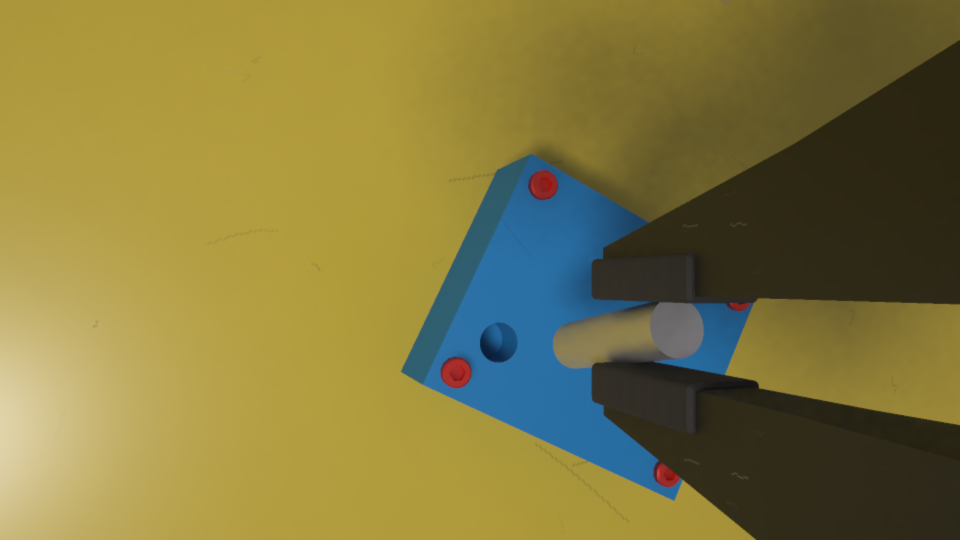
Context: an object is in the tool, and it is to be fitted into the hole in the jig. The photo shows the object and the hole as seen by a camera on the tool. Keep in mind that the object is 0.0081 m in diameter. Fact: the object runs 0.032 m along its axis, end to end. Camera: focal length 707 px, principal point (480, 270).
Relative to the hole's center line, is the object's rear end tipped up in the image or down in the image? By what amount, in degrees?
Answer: Up, 9°

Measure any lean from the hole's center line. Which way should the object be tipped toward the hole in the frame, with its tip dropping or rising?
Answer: rising

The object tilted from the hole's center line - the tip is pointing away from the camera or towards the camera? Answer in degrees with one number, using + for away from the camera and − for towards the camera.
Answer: +2

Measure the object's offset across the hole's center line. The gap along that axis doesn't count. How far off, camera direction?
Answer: 1 mm too close to the camera.

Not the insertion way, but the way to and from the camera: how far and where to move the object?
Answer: 1 mm farther from the camera
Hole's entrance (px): (498, 342)
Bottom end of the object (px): (574, 345)
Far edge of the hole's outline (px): (517, 346)
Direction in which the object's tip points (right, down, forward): [-0.30, 0.17, 0.94]
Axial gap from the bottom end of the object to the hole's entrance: 40 mm
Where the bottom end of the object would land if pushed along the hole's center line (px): (498, 330)
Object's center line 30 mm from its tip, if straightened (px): (672, 363)
